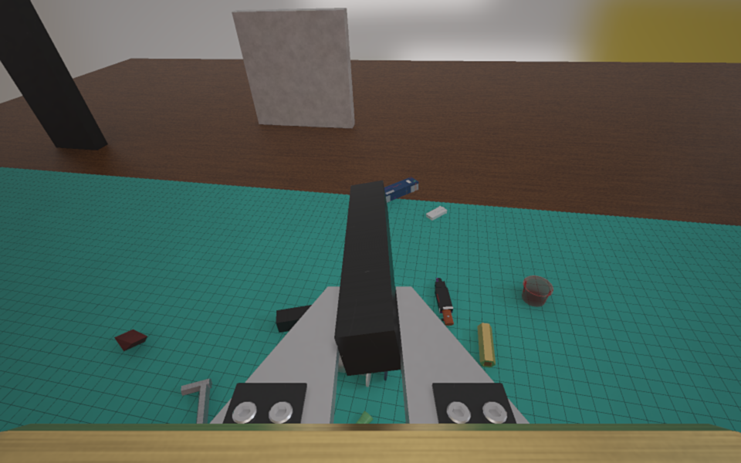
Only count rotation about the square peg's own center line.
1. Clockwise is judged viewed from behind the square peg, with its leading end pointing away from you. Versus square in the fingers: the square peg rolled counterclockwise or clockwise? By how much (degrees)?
Counterclockwise, 10.3°
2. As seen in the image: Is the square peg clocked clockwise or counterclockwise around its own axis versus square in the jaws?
Counterclockwise
